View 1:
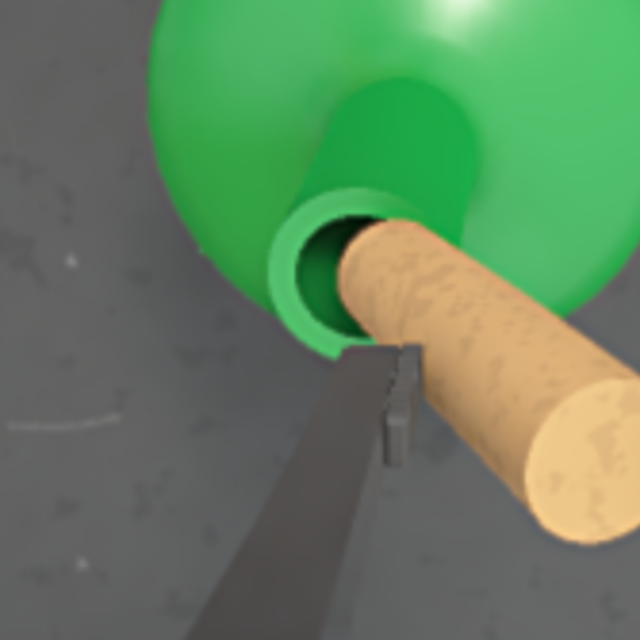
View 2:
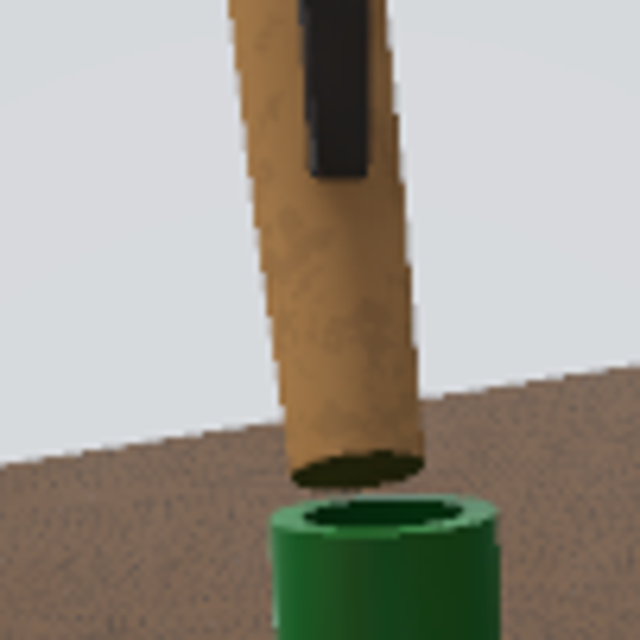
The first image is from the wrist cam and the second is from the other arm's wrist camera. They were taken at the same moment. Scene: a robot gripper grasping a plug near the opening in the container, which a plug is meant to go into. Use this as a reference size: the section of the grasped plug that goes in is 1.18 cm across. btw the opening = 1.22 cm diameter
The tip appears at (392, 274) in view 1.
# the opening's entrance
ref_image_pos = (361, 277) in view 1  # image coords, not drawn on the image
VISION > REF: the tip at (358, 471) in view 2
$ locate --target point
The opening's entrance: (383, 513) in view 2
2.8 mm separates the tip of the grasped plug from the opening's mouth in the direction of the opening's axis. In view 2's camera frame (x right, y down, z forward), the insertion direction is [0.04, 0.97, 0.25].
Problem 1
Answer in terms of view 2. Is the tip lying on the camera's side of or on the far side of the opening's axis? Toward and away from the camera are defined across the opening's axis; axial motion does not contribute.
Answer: far side
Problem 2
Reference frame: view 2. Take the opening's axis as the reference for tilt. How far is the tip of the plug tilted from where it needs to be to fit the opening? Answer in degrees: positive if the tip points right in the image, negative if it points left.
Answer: +4°
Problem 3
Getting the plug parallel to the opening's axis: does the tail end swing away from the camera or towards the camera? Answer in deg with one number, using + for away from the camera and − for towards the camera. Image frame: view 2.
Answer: -25
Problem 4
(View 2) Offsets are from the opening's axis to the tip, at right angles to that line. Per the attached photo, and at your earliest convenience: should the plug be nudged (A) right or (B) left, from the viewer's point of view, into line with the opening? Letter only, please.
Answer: A
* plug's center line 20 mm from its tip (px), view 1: (479, 350)
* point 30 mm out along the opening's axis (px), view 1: (318, 410)
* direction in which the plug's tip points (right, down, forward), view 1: [-0.44, -0.35, 0.82]
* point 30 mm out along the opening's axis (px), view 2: (367, 106)
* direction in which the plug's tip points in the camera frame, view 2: [0.10, 0.98, -0.19]
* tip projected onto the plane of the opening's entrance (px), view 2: (359, 507)
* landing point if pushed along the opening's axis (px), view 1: (395, 264)
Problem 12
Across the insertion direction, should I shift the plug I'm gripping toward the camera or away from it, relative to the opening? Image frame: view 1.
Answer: I should shift it away from the camera.
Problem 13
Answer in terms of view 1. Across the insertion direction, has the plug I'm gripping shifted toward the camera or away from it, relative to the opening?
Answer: It has shifted toward the camera.
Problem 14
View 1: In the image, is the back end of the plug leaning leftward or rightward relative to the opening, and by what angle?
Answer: Rightward, 24°
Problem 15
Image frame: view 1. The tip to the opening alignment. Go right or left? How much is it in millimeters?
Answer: 2.7 mm left
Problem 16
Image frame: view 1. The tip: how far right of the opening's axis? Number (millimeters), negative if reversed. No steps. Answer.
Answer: +2.7
